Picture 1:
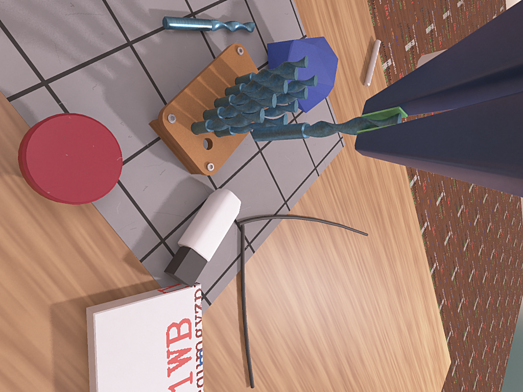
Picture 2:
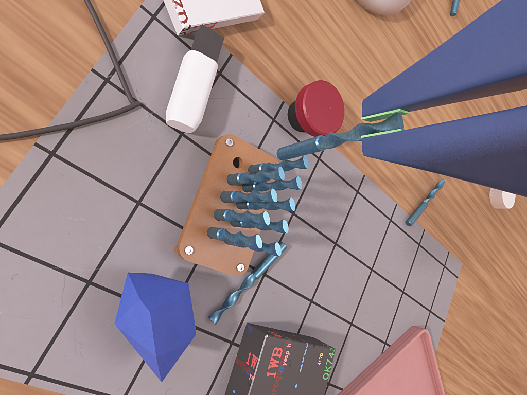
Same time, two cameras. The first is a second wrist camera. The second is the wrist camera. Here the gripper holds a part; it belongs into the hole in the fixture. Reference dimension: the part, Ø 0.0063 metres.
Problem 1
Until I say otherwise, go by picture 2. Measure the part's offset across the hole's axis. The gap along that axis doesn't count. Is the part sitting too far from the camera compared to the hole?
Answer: Yes

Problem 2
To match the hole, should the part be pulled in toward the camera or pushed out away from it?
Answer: Pulled in

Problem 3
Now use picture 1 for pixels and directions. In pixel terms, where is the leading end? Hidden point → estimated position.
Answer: (256, 134)

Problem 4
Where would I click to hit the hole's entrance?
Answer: (207, 143)

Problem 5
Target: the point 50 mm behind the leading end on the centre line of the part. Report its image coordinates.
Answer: (353, 126)

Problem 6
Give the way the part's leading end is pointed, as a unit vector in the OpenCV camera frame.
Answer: [-0.70, -0.07, 0.71]

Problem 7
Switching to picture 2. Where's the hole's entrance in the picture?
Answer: (238, 162)

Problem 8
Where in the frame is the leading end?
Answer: (281, 154)

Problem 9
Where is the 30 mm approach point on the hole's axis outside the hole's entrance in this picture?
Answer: (265, 156)

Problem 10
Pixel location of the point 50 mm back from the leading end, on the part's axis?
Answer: (360, 132)

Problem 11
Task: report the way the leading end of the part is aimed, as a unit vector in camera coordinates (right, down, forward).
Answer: [-0.51, 0.05, 0.86]

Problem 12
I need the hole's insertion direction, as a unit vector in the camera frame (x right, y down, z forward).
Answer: [-0.52, 0.01, 0.85]

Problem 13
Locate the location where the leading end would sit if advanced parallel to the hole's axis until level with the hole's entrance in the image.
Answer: (241, 162)

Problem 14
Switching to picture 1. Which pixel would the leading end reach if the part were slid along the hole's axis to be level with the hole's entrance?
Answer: (204, 142)

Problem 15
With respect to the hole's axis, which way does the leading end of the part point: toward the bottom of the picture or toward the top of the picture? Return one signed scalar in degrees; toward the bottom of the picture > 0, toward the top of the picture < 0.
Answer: -2

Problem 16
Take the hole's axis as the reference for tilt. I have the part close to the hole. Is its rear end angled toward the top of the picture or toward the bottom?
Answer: Bottom
